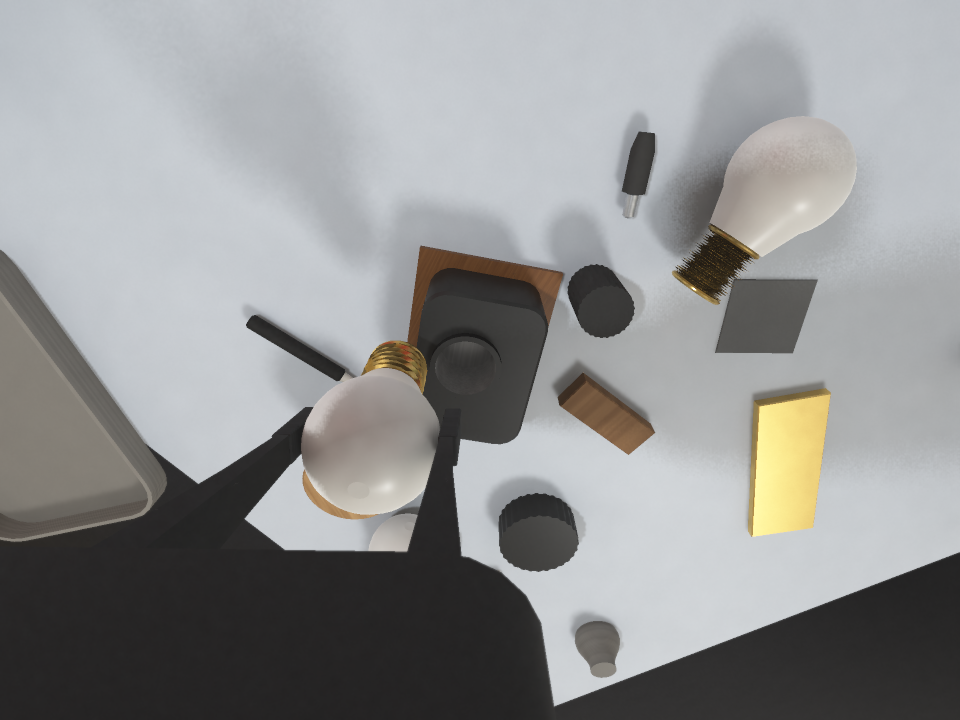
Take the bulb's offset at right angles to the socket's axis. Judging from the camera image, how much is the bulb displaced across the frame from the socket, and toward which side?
29 mm toward the left
